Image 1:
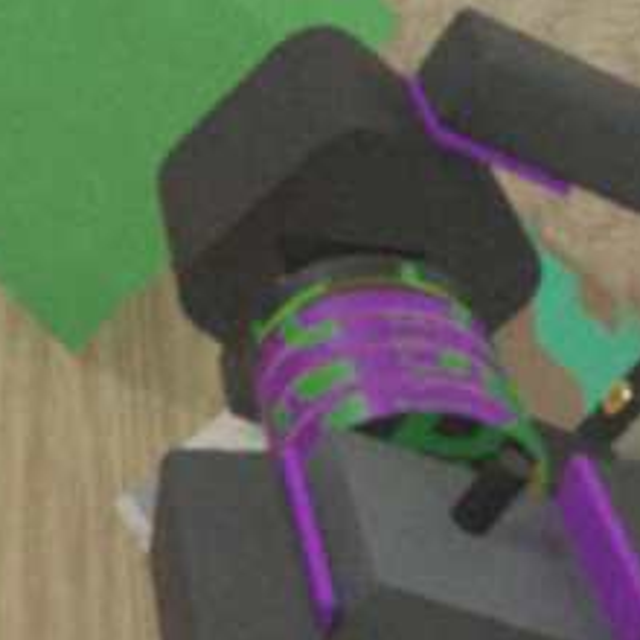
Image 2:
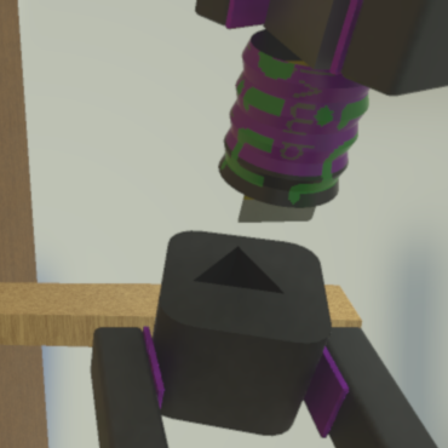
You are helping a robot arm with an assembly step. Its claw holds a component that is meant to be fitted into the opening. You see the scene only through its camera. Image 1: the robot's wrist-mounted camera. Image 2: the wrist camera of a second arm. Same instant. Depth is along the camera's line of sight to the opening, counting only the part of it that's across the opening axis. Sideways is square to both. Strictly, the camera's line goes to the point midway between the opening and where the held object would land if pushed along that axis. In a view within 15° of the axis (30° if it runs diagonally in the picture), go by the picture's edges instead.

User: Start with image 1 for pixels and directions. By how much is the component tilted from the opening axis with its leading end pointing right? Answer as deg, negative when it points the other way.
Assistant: 0
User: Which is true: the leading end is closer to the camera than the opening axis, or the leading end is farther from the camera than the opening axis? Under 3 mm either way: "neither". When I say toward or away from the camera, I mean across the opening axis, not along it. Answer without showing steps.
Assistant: closer
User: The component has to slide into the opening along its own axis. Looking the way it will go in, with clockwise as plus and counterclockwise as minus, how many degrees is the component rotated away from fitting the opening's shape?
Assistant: -17°
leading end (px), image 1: (349, 302)
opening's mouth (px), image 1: (338, 280)
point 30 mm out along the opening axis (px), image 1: (397, 454)
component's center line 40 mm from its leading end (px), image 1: (444, 576)
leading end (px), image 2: (266, 211)
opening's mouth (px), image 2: (238, 272)
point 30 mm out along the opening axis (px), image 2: (276, 127)
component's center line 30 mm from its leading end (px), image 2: (312, 48)
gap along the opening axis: 11.7 mm
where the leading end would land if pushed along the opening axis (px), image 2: (252, 262)
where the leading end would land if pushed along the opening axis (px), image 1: (328, 241)
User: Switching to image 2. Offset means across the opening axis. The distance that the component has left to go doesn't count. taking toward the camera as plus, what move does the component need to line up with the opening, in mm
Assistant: +5.0 mm
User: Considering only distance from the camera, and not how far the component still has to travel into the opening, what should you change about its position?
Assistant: Move it closer to the camera
